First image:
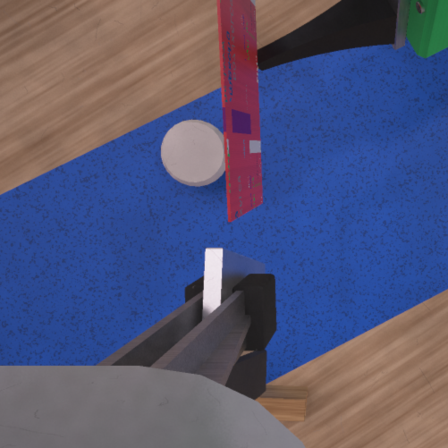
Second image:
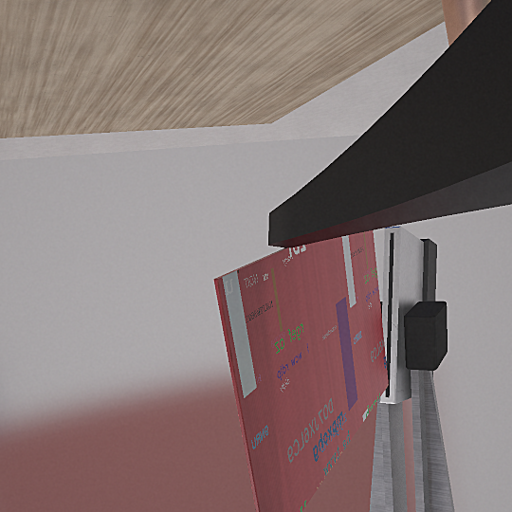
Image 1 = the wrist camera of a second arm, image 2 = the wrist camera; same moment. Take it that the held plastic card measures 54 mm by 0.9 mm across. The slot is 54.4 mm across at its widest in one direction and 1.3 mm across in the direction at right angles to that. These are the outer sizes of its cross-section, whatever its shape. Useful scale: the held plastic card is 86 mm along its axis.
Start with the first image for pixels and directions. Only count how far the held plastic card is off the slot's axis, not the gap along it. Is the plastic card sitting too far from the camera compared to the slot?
Yes
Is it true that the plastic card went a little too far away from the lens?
Yes
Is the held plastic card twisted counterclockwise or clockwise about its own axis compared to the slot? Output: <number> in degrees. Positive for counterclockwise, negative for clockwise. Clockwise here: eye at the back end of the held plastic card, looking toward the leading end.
2.0
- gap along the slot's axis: 17.6 mm
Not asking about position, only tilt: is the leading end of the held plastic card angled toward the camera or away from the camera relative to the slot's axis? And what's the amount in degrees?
away, 17.8 deg
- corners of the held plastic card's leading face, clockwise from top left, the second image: [368, 216], [371, 215], [388, 380], [385, 380]
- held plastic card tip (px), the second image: [378, 301]
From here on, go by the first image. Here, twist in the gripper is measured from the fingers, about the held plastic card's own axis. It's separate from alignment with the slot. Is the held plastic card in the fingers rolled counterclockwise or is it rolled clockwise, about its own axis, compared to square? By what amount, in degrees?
counterclockwise, 1.2 deg
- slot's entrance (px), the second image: [389, 315]
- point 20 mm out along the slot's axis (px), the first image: [242, 203]
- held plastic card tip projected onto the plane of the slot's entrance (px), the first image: [246, 257]
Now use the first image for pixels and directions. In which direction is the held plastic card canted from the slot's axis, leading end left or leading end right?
right
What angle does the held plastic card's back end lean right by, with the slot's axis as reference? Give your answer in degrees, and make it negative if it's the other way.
-4.5
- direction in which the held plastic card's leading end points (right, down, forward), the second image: [0.50, -0.32, 0.80]
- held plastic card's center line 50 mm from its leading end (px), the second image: [318, 359]
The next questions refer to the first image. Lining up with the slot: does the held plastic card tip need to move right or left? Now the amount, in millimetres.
left, 2.2 mm
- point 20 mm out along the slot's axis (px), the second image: [371, 312]
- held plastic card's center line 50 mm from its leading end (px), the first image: [241, 74]
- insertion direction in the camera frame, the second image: [0.52, 0.00, 0.85]
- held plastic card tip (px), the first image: [248, 211]
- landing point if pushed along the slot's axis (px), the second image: [394, 304]
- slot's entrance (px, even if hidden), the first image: [240, 256]
